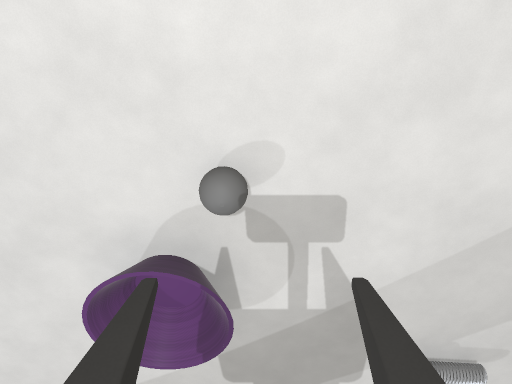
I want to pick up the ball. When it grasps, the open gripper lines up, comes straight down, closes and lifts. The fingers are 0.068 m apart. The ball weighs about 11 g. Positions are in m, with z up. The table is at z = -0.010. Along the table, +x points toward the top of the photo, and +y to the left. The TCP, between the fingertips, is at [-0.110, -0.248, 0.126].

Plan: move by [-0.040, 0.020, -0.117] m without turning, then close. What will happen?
It's held firmly, and lifts cleanly.

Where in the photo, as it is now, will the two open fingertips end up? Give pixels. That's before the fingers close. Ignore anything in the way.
[173, 192] and [276, 192]

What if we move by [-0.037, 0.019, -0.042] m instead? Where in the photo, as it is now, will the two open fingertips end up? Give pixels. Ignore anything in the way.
[147, 271] and [286, 271]

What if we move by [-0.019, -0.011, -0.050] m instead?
[207, 232] and [347, 232]
